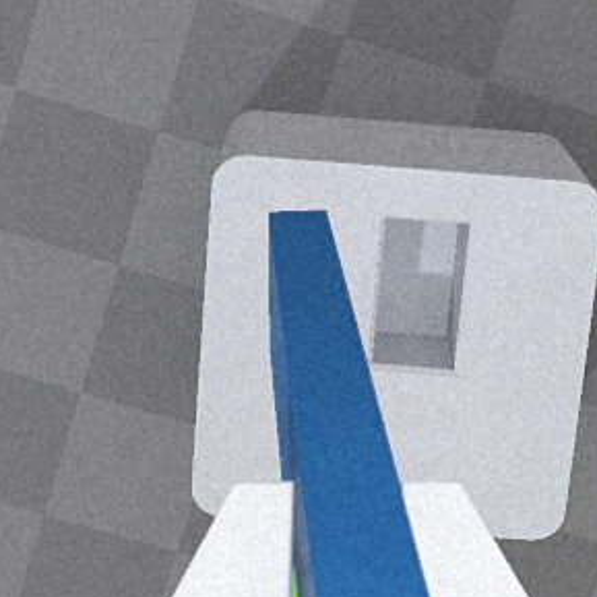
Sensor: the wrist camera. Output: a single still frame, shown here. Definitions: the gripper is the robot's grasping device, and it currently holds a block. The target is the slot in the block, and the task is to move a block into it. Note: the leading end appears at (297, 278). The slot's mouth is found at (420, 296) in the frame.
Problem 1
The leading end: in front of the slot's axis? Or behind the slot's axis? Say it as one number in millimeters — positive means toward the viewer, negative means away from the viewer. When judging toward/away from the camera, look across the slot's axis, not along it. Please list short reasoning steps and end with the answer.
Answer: Leading end at (297, 278), slot at (420, 296)
Gap along the axis ≈ 26.5 mm
Pushed straight in, it lands at (301, 211)
Its miss has a component of 95.1 px toward the viewer
Scale that way ≈ 5.67 px/mm
Offset = 95.1 / 5.67 = 16.8 mm
So: 16.8
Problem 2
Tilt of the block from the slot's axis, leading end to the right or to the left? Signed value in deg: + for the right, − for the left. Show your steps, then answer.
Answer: Leading end at (297, 278)
50 mm back along its center line: (335, 504)
If it were straight, that would be at (284, 498)
The difference has a component of 50.0 px to the right
At about 10.57 px/mm, that's 50.0 / 10.57 = 4.7 mm
Its rear end leans asin(4.7 / 50) = 5° that way, so its leading end points to the left
So: -5
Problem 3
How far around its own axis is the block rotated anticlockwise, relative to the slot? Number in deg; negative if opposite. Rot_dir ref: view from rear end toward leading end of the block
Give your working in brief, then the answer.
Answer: Across its leading end, its midline runs from (268, 279) to (326, 276)
Matched to the slot, that would run from (268, 276) to (326, 279)
So it's rolled about 5° anticlockwise
So: 5
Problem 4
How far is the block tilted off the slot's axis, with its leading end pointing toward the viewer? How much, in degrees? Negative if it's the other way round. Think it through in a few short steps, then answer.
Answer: Leading end at (297, 278)
50 mm back along its center line: (335, 504)
If it were straight, that would be at (284, 498)
The difference has a component of 11.1 px away from the viewer
At about 9.61 px/mm, that's 11.1 / 9.61 = 1.2 mm
Its rear end leans asin(1.2 / 50) = 1° that way, so its leading end points toward the viewer
So: 1
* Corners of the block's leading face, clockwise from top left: (267, 210), (326, 208), (326, 343), (269, 346)
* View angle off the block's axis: 25 degrees
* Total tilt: 6 degrees
